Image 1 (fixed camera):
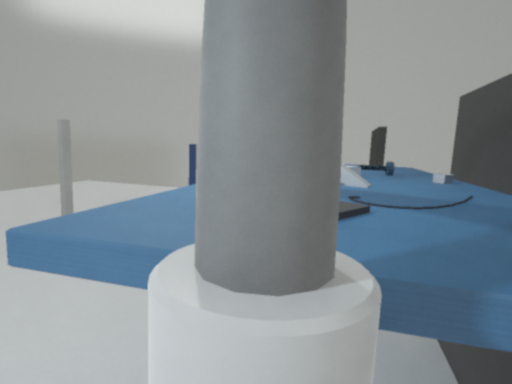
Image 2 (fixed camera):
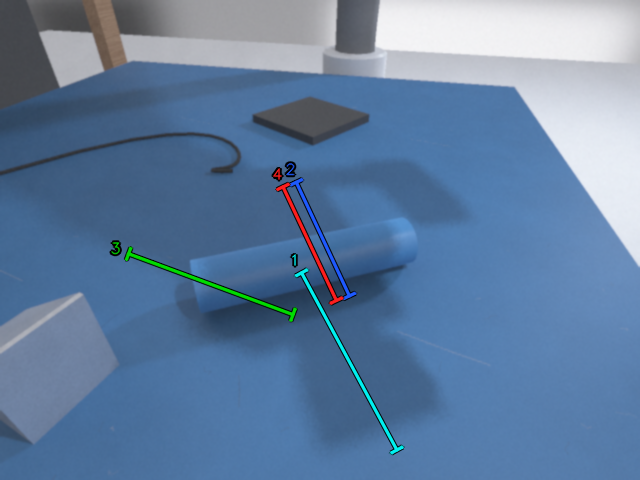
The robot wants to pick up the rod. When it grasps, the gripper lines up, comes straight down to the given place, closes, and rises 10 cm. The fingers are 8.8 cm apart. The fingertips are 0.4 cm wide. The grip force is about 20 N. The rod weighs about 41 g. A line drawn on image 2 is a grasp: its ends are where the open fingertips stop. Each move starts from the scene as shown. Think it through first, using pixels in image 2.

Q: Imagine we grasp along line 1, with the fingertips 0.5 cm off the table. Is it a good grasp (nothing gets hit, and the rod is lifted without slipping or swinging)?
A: Open fingertips: [301, 272] and [396, 449]
Way in: a finger hits the rod at [295, 243].
Answer: No.

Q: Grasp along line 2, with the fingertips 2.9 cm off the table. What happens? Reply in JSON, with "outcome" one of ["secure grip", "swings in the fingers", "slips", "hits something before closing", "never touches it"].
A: Open fingertips: [296, 182] and [349, 295]
Way in: clear.
Between the pads: nothing. They close 0.6 cm short of it.
Answer: {"outcome": "never touches it"}
